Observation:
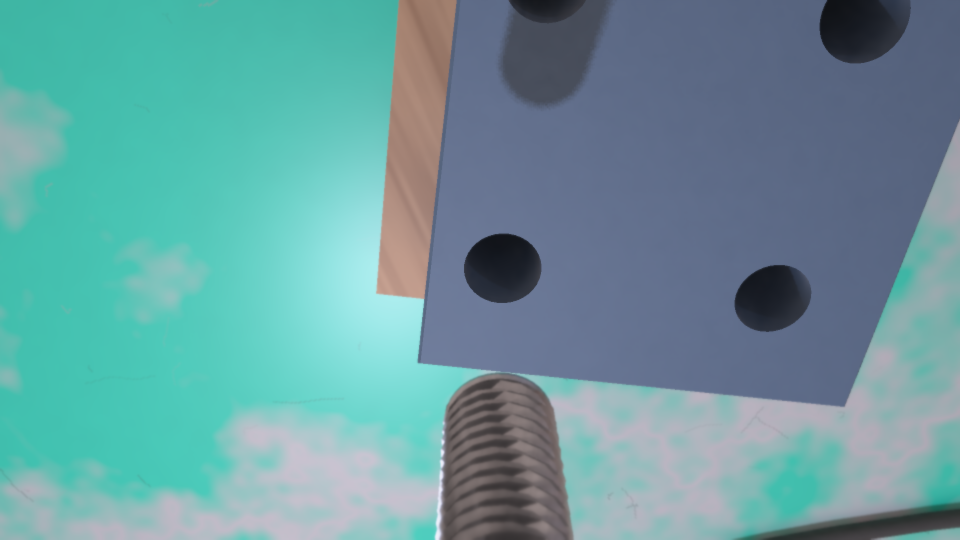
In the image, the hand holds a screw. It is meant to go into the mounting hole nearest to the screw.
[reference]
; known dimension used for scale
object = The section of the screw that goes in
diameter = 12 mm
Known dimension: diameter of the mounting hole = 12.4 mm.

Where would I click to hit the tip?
(499, 416)
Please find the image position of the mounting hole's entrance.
(502, 269)
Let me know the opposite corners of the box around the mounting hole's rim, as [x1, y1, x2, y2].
[463, 233, 541, 303]
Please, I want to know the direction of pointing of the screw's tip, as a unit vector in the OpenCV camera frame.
[-0.01, -0.43, 0.90]
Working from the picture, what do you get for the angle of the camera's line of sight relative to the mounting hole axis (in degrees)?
26
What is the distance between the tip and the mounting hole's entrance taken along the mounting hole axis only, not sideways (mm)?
44.3
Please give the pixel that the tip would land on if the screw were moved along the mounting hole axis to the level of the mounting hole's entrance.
(491, 244)
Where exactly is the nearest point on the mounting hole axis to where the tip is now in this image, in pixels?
(515, 448)
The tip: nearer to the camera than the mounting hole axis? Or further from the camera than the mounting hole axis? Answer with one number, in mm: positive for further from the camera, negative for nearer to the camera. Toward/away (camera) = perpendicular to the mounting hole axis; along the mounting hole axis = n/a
-4.3
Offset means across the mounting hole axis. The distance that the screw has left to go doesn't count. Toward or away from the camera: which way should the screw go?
Away from the camera
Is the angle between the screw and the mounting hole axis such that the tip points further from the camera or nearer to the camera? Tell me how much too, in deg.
1 degree further
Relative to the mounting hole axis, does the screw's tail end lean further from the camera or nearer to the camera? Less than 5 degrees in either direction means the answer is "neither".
neither
